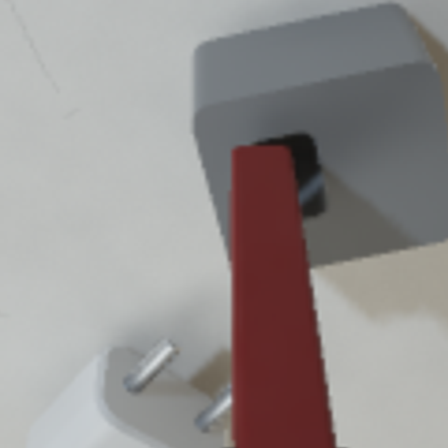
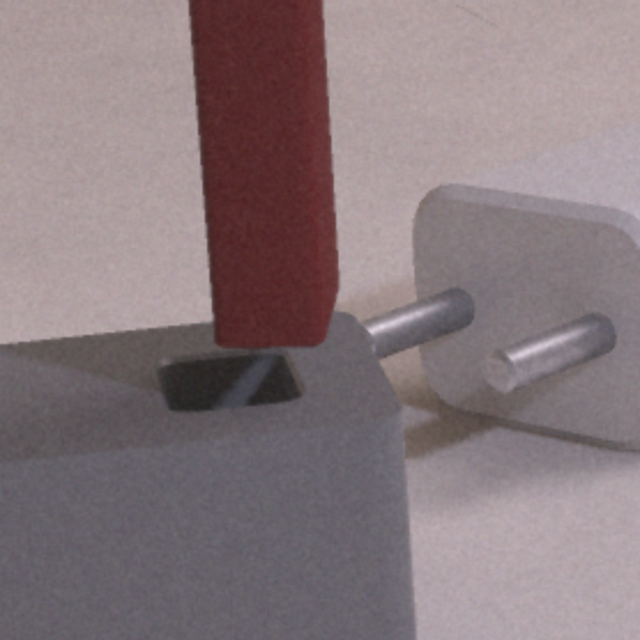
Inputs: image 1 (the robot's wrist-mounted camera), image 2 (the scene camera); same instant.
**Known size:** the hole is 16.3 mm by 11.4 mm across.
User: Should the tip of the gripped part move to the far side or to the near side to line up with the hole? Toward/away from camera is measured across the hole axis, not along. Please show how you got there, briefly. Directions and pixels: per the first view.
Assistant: The first view: tip at [260, 186], hole at [288, 180]
The second view: tip at [278, 316], hole at [227, 379]
Let g be the gap along the axis, d the offset away from the first view's camera, and s the offset to the right in the first view
s ≈ -4.8 mm
In the first view it looks 0.3 mm out along the axis: 0.51 g + 0.86 d + 0.02 s = 0.3
In the second view it looks 5.0 mm out along the axis: 0.96 g + 0.29 d = 5.0
Solving: g = 6.2 mm, d = -3.2 mm
Answer: Far side

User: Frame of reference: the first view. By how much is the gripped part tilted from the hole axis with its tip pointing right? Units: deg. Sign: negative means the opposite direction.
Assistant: 0

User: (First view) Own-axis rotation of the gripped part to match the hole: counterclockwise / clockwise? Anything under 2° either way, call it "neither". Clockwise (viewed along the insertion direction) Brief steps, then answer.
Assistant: Across its tip, its midline runs from [230, 186] to [289, 187]
Matched to the hole, that would run from [231, 192] to [288, 180]
So it's rolled about 14° clockwise
Answer: Counterclockwise

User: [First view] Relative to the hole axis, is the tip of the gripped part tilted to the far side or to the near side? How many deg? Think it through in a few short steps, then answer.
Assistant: Tip at [260, 186]
50 mm back along its center line: [273, 361]
If it were straight, that would be at [280, 399]
The difference has a component of 36.6 px to the near side
At about 6.31 px/mm, that's 36.6 / 6.31 = 5.8 mm
Its back end leans asin(5.8 / 50) = 7° that way, so its tip points to the far side
Answer: Far side, 7°
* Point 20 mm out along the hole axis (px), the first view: [298, 247]
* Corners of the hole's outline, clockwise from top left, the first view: [244, 146], [313, 131], [330, 214], [265, 227]
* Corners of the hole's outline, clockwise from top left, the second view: [154, 360], [281, 346], [304, 398], [171, 413]
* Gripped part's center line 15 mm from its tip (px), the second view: [266, 151]
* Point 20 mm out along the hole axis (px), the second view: [209, 155]
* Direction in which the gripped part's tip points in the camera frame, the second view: [0.09, 0.88, 0.47]
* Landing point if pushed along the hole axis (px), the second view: [283, 385]
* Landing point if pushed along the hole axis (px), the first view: [258, 167]

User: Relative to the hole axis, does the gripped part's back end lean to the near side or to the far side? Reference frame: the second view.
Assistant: Near side
